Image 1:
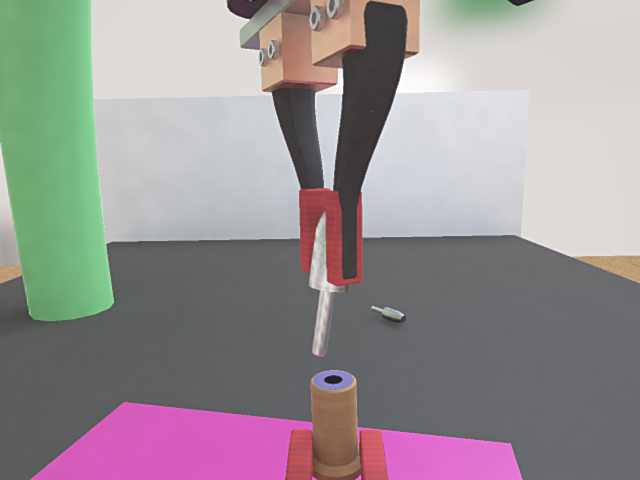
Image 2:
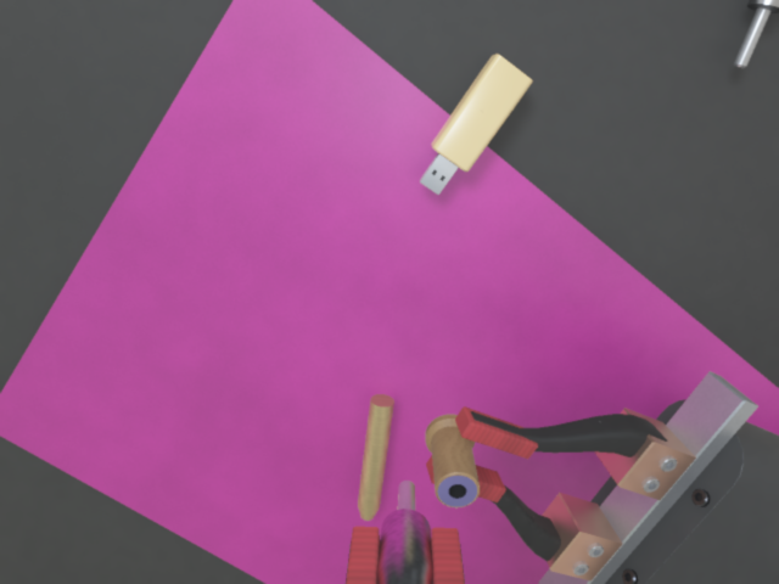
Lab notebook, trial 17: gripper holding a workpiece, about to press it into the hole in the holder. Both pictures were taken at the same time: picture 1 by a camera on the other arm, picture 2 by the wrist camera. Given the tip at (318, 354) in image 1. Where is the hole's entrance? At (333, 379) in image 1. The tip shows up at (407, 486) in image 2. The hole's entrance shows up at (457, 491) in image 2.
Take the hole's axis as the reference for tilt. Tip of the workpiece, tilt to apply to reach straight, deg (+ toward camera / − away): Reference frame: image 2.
11.9°
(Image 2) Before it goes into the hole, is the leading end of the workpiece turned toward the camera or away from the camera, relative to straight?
away
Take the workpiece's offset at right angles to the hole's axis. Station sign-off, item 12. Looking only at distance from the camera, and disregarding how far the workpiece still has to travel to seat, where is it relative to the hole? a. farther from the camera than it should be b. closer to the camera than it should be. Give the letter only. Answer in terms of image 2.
b
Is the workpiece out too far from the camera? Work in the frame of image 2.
No
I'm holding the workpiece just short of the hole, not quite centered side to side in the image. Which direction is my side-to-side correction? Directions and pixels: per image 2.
Rightward.
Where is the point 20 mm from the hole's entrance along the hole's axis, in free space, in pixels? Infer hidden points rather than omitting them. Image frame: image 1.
(330, 299)
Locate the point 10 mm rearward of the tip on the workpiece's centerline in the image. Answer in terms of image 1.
(323, 317)
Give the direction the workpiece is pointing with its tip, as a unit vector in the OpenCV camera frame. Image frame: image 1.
[-0.14, 0.99, 0.06]
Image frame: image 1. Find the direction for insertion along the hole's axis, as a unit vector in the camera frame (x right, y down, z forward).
[0.04, 0.98, 0.17]
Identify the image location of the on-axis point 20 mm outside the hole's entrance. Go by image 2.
(466, 558)
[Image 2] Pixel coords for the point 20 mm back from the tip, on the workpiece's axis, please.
(405, 537)
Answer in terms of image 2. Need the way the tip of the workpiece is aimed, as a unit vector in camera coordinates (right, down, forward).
[0.04, -0.17, 0.98]
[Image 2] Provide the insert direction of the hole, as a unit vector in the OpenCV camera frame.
[0.02, -0.36, 0.93]
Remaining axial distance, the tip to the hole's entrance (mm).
1.0 mm
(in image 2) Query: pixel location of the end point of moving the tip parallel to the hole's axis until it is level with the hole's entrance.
(406, 484)
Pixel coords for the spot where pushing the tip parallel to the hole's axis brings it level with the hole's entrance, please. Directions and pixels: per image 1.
(318, 358)
